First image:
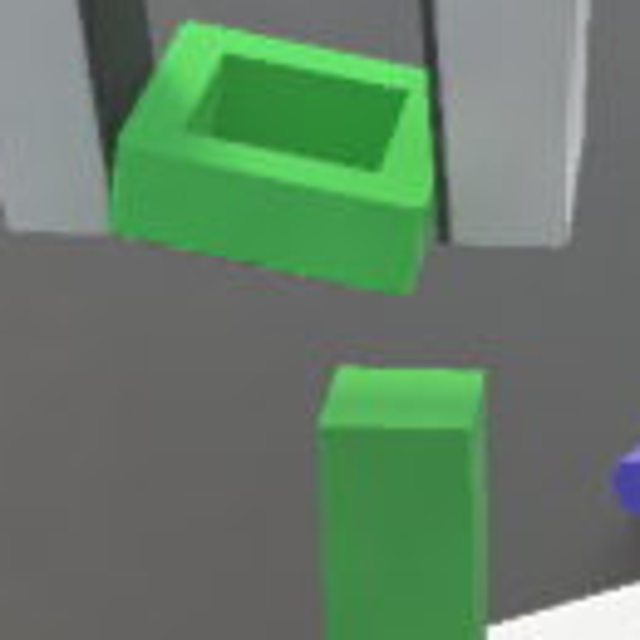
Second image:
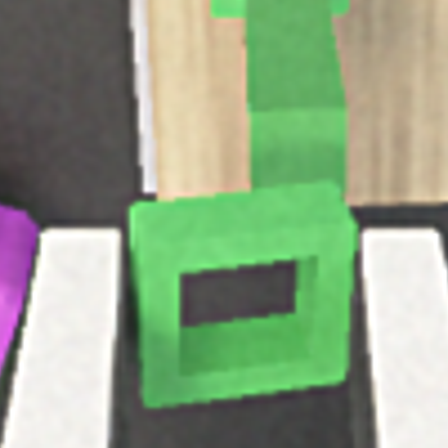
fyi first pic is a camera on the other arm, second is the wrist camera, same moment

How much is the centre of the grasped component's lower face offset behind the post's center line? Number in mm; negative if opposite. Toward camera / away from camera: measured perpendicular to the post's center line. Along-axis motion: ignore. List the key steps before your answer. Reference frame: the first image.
The first image: leading end at (285, 198), post at (402, 397)
The second image: leading end at (233, 271), post at (298, 153)
Let g be the gap along the axis, d the offset away from the first image's camera, and s the offset to the right in the first image
s ≈ -6.7 mm
In the first image it looks 11.9 mm out along the axis: 0.92 g + 0.39 d + 0.01 s = 11.9
In the second image it looks 9.6 mm out along the axis: 0.48 g - 0.87 d - 0.06 s = 9.6
Solving: g = 14.2 mm, d = -2.8 mm
Final answer: -2.8

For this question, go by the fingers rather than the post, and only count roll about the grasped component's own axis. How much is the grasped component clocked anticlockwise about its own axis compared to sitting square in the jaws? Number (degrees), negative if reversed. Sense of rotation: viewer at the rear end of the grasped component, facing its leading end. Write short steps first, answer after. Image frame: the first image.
Across its leading end, its midline runs from (140, 167) to (432, 230)
Square in the fingers, that would run from (139, 168) to (432, 229)
So it's rolled about 1° clockwise
Final answer: -1

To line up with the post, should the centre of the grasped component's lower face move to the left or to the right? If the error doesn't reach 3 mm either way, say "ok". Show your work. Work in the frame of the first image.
Leading end at (285, 198), post at (402, 397)
Gap along the axis ≈ 14.1 mm
Pushed straight on, it lands at (293, 417)
Its miss has a component of 110.2 px to the left
Scale that way ≈ 16.36 px/mm
Offset = 110.2 / 16.36 = 6.7 mm
Final answer: right

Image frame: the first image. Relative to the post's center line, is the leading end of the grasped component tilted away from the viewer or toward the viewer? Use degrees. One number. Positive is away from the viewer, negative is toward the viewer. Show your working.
If it were straight, the grasped component would be seen about 71° from end-on
It's seen about 62° from end-on
Its rear end leans 71 - 62 = 9° toward the viewer, so its leading end points away from the viewer
Final answer: 9

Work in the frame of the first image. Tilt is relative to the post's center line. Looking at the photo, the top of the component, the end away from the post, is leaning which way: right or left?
right

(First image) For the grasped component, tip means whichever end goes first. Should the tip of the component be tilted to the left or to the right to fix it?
The tip should be tilted to the right.
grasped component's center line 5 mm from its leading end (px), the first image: (296, 124)
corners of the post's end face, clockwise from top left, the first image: (338, 367), (484, 371), (470, 429), (318, 425)
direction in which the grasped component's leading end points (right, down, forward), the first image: [-0.12, 0.86, 0.50]
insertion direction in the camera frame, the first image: [0.05, 0.94, 0.35]
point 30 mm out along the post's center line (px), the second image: (316, 345)
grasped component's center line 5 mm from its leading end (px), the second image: (245, 310)
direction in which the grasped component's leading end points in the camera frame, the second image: [-0.20, -0.53, 0.83]
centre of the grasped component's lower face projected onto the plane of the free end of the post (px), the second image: (232, 189)

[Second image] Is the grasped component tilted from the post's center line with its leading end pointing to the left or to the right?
left

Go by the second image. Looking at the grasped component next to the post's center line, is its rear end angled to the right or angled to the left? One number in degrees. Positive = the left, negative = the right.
-11
